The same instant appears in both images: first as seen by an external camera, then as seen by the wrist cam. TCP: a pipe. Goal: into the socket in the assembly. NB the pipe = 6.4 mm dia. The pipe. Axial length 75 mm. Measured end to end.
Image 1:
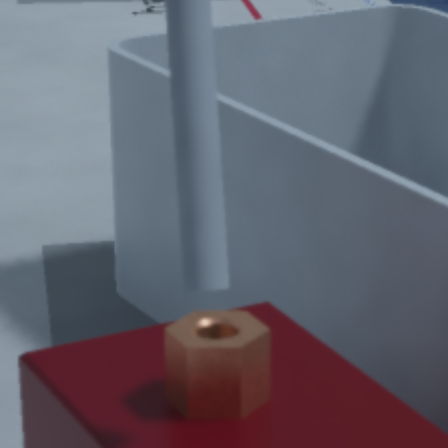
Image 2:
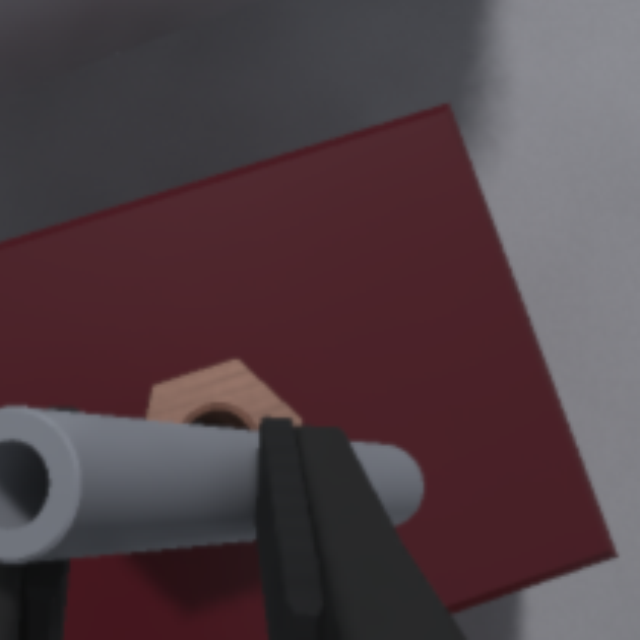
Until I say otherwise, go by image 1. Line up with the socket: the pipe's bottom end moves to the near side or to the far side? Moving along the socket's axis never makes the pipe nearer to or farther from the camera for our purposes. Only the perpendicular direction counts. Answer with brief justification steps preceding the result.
Leading end at [206, 289], socket at [217, 328]
Gap along the axis ≈ 11.9 mm
Pushed straight in, it lands at [207, 366]
Its miss has a component of 37.5 px to the near side
Scale that way ≈ 2.84 px/mm
Offset = 37.5 / 2.84 = 13.2 mm
So: Far side

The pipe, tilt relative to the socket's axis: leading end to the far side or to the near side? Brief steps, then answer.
If it were straight, the pipe would be seen about 67° from end-on
It's seen about 88° from end-on
Its tail end leans 88 - 67 = 21° to the far side, so its leading end points to the near side
So: Near side

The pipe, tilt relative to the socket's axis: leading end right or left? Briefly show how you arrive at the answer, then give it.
Leading end at [206, 289]
30 mm back along its center line: [192, 76]
If it were straight, that would be at [203, 82]
The difference has a component of 10.6 px left
At about 7.38 px/mm, that's 10.6 / 7.38 = 1.4 mm
Its tail end leans asin(1.4 / 30) = 3° that way, so its leading end points right
So: Right

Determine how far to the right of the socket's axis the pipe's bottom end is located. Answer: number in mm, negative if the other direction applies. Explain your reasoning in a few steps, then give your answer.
Leading end at [206, 289], socket at [217, 328]
Gap along the axis ≈ 11.9 mm
Pushed straight in, it lands at [207, 366]
Its miss has a component of 9.9 px left
Scale that way ≈ 6.88 px/mm
Offset = 9.9 / 6.88 = 1.4 mm
So: -1.4
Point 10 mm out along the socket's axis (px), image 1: [216, 267]
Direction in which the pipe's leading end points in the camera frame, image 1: [0.06, 1.00, 0.00]
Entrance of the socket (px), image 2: [218, 447]
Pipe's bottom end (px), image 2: [384, 485]
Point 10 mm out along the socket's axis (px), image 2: [225, 445]
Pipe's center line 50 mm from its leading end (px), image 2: [193, 484]
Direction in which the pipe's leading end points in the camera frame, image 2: [0.33, 0.29, 0.90]
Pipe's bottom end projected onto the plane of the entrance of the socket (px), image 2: [365, 485]
